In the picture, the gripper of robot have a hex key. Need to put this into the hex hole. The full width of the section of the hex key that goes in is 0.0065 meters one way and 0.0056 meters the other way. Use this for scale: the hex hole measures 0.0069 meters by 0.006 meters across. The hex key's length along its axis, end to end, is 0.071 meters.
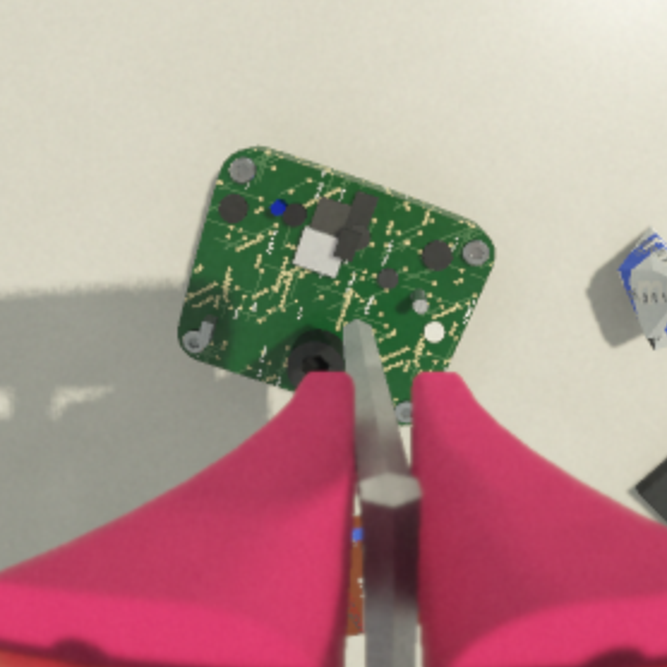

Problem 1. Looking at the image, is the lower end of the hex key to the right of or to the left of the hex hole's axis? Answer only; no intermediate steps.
right

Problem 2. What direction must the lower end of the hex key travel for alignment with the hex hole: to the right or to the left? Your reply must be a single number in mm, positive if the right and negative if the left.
-7.5

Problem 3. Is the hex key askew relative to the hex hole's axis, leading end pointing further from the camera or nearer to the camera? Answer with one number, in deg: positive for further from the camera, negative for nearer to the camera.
+6

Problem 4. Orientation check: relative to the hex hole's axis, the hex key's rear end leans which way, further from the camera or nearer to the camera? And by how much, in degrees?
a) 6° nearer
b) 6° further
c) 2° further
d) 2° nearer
a

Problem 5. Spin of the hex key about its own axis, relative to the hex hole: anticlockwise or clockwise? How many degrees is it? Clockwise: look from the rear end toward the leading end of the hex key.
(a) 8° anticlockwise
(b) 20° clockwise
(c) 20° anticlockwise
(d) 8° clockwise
c

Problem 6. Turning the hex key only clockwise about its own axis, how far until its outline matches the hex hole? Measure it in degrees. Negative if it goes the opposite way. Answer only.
+20

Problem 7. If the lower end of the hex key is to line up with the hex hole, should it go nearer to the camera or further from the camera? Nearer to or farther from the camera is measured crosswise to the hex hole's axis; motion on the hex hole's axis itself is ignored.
further

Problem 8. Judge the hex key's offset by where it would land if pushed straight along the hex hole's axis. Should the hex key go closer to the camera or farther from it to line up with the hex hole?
Farther

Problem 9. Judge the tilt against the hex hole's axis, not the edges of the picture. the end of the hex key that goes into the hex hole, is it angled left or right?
left

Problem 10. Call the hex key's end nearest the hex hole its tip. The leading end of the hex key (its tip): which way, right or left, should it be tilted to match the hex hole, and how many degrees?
Right, 4°
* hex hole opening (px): (315, 369)
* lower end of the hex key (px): (357, 333)
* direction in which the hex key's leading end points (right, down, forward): [-0.09, -0.37, 0.93]
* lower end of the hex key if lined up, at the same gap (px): (306, 405)
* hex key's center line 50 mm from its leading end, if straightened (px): (342, 473)
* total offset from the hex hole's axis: 19.6 mm
